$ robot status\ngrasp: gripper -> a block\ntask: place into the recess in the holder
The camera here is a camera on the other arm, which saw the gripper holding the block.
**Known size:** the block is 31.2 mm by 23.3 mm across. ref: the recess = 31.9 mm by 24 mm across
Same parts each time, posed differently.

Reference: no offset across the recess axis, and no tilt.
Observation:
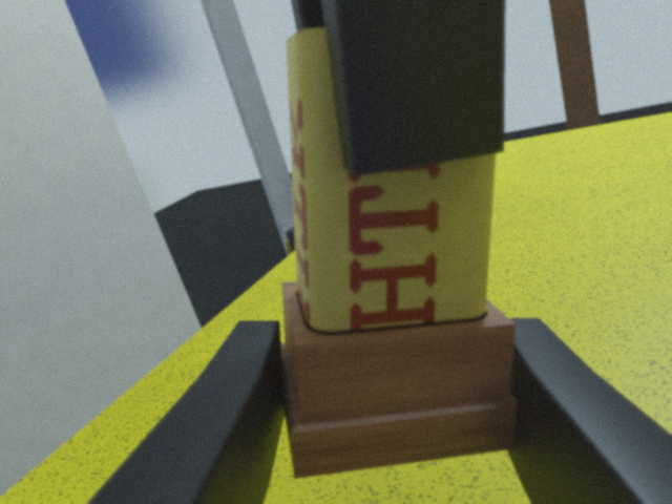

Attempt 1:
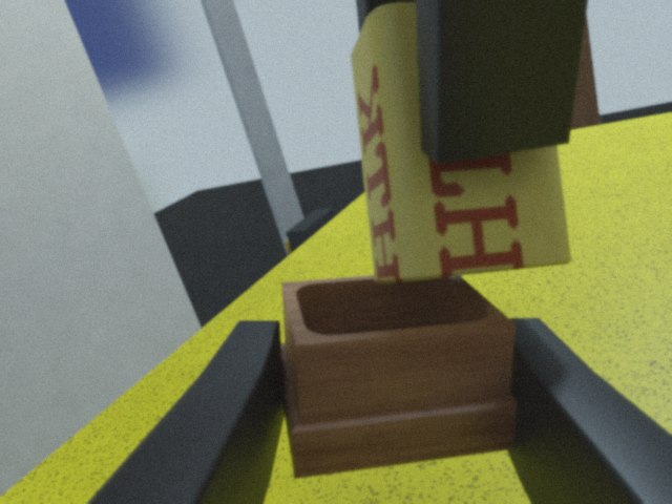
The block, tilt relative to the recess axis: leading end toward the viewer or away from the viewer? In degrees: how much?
19.7° toward
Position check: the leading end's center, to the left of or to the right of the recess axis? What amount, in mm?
14.4 mm right
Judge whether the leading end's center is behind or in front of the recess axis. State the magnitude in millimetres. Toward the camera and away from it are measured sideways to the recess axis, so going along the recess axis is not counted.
3.7 mm behind
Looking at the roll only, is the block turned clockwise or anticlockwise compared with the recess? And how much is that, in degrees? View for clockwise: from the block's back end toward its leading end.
0.3° anticlockwise
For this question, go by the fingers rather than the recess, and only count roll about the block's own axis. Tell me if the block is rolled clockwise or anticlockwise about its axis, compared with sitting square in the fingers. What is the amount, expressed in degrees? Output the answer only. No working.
0.4° anticlockwise
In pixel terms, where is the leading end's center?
(467, 274)
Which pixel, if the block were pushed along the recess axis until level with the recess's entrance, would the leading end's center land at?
(466, 296)

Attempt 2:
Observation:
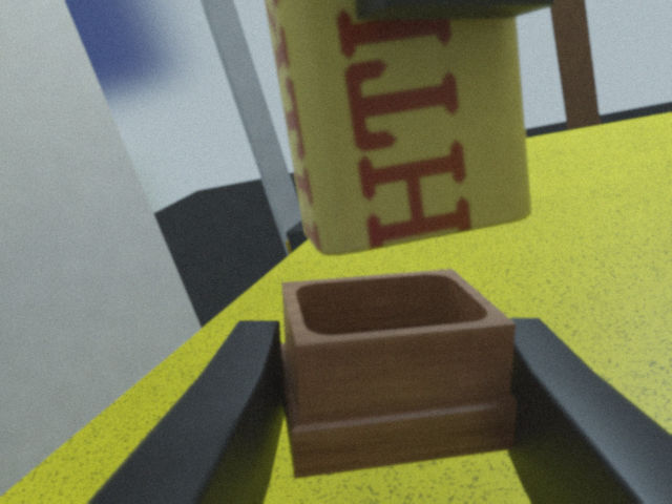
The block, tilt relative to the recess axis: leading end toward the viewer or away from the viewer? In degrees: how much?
3.9° toward
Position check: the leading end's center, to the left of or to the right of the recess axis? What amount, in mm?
3.8 mm right
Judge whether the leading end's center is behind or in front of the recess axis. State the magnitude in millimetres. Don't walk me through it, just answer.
11.3 mm in front
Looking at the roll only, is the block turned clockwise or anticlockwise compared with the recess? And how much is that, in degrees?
0.3° anticlockwise
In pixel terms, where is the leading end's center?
(410, 225)
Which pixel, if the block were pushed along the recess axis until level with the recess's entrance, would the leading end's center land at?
(408, 328)

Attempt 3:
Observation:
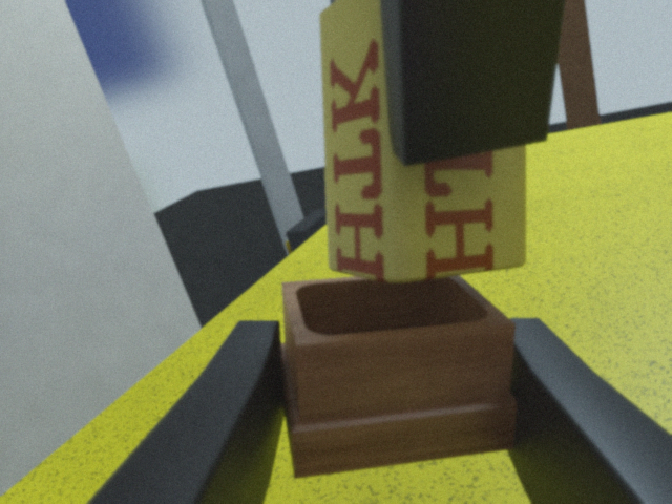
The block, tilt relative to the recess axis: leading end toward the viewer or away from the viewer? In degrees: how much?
11.5° toward
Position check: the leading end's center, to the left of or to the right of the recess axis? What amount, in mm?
7.0 mm right
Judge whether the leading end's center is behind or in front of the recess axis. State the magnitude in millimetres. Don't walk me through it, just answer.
2.0 mm behind
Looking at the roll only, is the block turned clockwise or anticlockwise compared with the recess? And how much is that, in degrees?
19.6° anticlockwise
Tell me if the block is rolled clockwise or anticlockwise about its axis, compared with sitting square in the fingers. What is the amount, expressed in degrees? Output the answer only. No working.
19.1° anticlockwise
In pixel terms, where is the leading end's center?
(425, 267)
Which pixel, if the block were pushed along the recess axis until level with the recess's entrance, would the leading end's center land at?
(424, 298)

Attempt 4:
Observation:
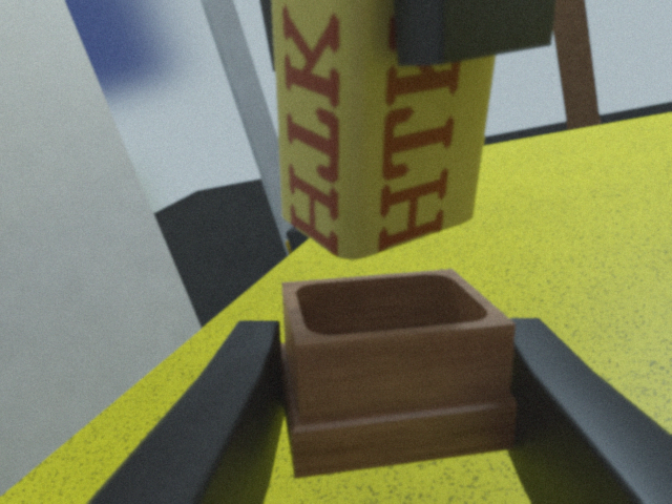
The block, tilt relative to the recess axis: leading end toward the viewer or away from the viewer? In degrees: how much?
11.8° away
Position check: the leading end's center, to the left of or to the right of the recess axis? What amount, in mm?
1.7 mm left
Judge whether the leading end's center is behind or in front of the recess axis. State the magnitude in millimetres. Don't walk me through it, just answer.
6.1 mm behind
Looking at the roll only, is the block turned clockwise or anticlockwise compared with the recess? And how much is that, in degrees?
24.4° anticlockwise
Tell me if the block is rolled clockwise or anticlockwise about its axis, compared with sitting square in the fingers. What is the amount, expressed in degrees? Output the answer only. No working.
0.5° clockwise
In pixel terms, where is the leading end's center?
(377, 216)
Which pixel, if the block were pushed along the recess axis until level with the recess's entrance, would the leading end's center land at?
(377, 288)

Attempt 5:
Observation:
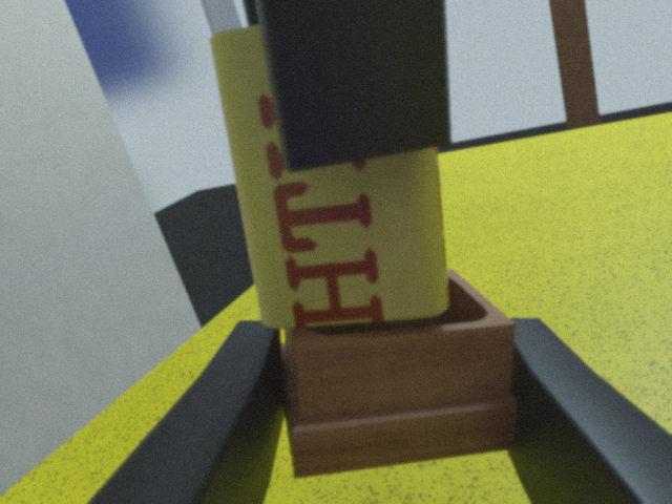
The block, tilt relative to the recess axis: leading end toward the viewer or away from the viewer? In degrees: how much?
0.4° toward
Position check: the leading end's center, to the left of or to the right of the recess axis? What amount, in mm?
5.3 mm left
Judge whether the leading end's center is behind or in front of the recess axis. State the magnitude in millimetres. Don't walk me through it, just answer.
2.9 mm in front
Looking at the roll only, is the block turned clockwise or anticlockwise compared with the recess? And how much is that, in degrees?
15.7° clockwise
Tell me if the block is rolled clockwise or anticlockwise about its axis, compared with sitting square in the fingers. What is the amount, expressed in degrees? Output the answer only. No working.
15.6° clockwise
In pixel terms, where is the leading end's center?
(356, 297)
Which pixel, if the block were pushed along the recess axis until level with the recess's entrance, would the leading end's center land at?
(357, 307)

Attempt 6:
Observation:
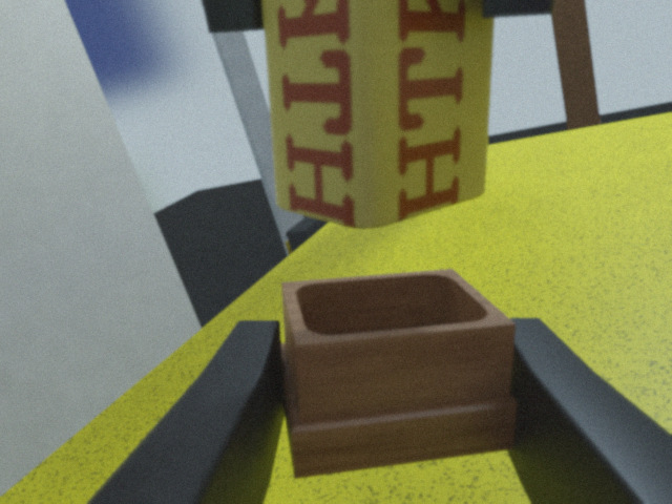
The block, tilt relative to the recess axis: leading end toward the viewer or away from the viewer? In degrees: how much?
1.2° away
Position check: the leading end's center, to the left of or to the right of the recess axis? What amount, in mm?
0.8 mm left
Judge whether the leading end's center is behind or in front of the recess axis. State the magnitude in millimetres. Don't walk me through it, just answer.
2.7 mm in front
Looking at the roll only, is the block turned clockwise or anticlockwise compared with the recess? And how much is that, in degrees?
32.1° anticlockwise
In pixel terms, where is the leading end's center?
(382, 200)
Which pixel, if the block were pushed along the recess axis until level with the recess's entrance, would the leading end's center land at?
(382, 306)
